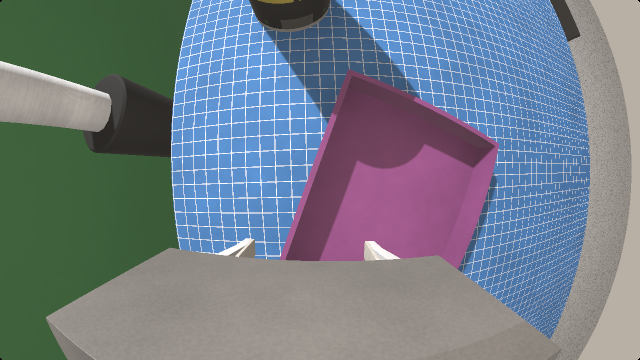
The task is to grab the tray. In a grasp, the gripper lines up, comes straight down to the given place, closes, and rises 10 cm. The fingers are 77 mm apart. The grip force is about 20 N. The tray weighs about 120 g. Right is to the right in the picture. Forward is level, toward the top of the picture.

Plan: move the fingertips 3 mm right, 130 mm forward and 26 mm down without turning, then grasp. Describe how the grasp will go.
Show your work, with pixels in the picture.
Open fingertips: (267, 79) and (360, 79)
Their height above the table: 5 mm
Way in: a finger hits the tray at (366, 76).
Answer: A finger hits the tray on the way in.

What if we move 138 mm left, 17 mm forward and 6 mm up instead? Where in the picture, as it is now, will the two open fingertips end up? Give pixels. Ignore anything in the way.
(116, 214) and (177, 222)

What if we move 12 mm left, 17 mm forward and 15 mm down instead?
(244, 218) and (345, 221)
